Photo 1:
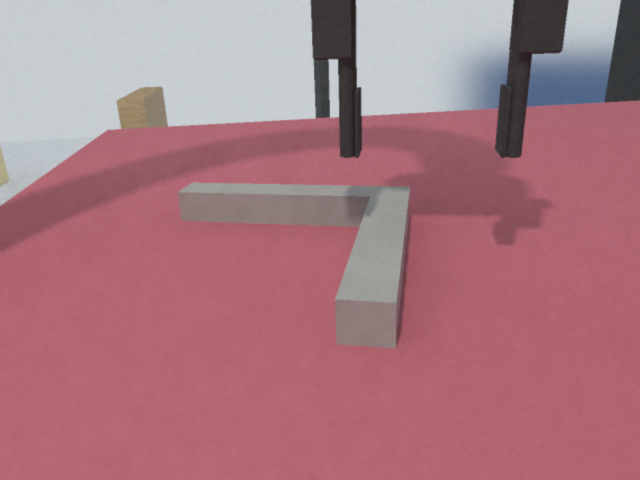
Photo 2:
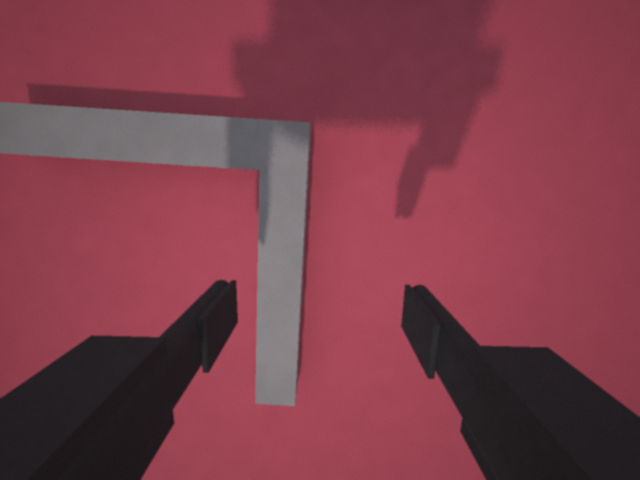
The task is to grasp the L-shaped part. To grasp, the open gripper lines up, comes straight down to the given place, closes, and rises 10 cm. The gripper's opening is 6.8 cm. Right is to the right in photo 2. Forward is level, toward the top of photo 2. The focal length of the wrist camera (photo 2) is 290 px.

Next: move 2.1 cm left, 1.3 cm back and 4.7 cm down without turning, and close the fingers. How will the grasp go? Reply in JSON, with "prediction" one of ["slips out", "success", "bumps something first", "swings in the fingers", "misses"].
{"prediction": "success"}

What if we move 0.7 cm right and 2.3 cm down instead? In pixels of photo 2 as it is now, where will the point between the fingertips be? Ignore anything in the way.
[335, 283]

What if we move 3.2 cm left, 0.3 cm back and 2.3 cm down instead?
[255, 287]
